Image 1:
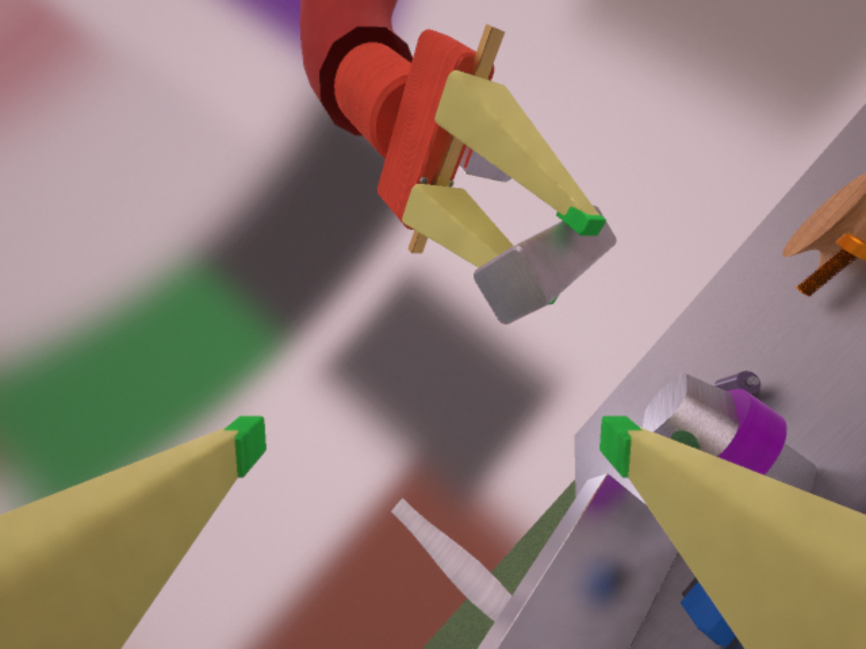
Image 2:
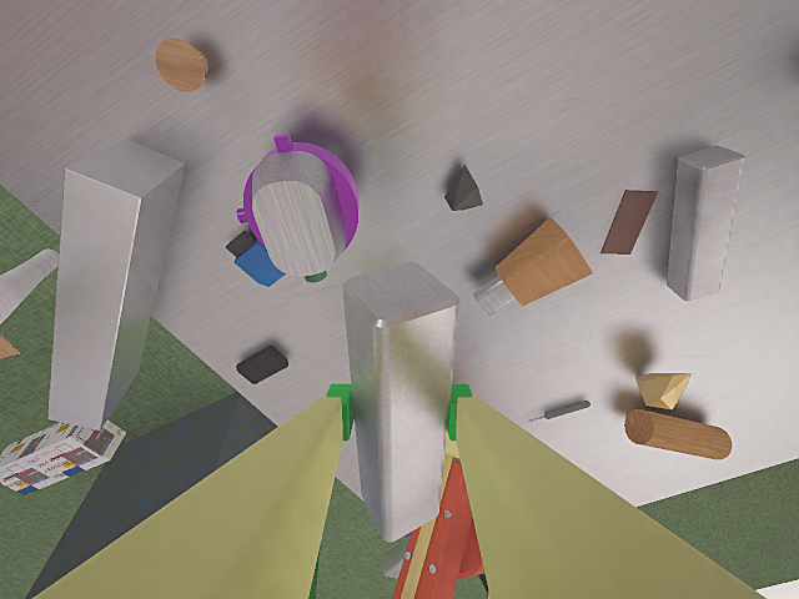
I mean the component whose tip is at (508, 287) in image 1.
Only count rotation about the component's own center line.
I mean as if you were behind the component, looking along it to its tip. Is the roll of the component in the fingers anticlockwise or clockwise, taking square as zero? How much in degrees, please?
29° anticlockwise
